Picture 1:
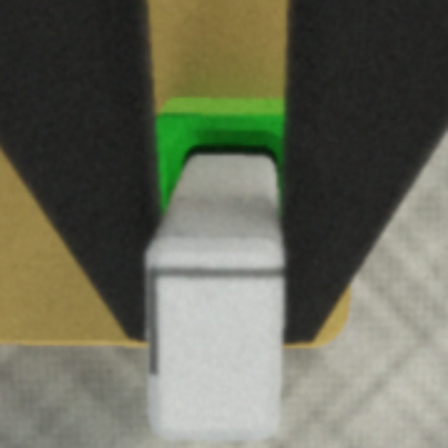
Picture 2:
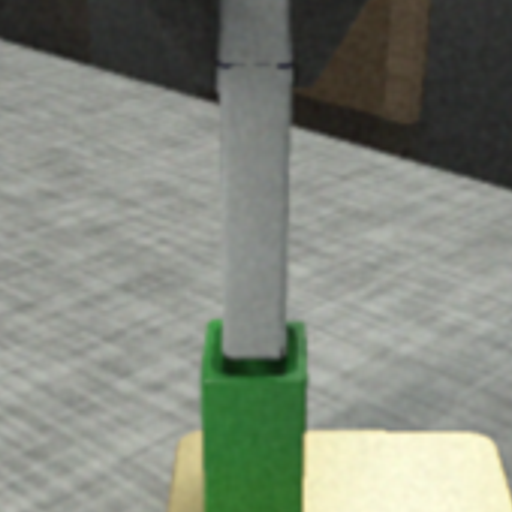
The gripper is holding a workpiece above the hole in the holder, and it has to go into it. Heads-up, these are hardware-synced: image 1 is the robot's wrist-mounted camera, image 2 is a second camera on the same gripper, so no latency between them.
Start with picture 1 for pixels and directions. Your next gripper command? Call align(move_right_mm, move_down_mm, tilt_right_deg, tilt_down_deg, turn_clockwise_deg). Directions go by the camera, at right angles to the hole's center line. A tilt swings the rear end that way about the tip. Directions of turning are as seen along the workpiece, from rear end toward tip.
align(0.0, -0.4, 0, 0, 0)
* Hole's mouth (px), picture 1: (230,221)
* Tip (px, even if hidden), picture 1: (229,226)
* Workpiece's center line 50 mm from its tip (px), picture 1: (220,297)
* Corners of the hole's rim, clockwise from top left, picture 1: (180,144), (280,146), (277,294), (181,293)
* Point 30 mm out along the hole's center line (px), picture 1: (225,259)
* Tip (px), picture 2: (255,340)
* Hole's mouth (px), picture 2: (255,348)
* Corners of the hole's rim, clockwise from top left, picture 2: (224,326), (287,327), (288,371), (220,370)
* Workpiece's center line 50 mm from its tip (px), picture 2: (256,14)
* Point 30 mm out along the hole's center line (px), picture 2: (255,168)
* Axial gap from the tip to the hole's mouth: 1 mm
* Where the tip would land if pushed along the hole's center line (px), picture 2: (255,347)
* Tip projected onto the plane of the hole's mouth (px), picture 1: (230,224)
